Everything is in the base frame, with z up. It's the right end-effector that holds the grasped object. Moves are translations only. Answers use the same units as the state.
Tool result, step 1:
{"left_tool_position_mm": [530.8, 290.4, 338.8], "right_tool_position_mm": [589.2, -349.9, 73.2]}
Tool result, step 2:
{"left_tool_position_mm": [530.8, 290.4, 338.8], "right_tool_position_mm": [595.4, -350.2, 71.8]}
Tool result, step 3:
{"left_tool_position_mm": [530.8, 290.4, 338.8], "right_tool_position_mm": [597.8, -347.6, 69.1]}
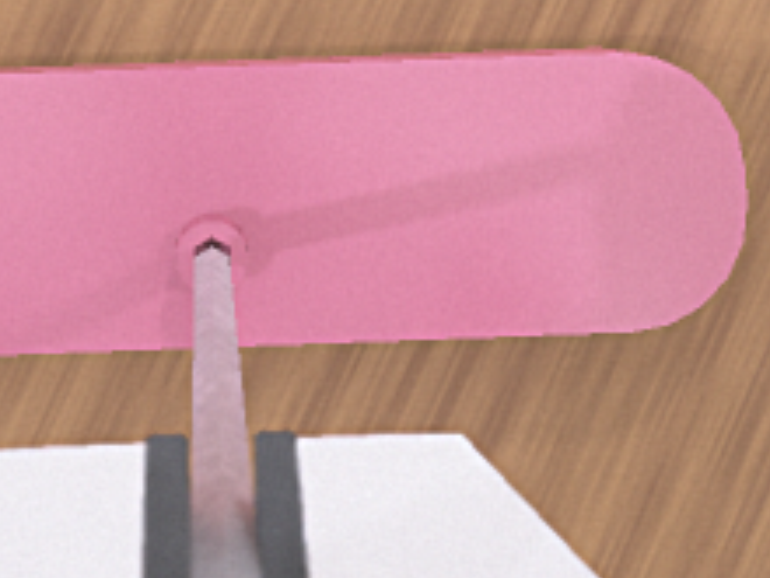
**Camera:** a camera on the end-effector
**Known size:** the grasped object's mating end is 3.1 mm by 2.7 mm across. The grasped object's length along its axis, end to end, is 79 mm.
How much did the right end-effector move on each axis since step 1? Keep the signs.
[8.6, 2.3, -4.1]
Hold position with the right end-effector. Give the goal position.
[597.8, -347.6, 69.1]
